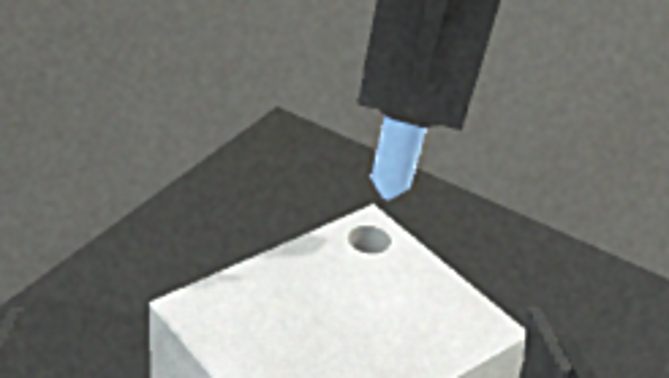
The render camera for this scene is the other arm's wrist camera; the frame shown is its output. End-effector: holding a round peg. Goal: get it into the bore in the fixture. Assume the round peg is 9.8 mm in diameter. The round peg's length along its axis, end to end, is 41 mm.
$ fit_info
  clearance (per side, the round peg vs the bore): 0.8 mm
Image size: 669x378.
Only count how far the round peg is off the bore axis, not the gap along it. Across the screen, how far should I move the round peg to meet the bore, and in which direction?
3.0 mm to the left
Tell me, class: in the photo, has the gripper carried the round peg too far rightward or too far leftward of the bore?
It has carried it too far rightward.
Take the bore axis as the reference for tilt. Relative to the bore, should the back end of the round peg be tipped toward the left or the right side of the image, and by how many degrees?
Toward the left side, 4 degrees
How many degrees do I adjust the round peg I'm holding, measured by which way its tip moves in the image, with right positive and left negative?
4°
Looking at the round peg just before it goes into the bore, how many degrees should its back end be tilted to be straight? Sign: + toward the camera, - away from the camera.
-8°
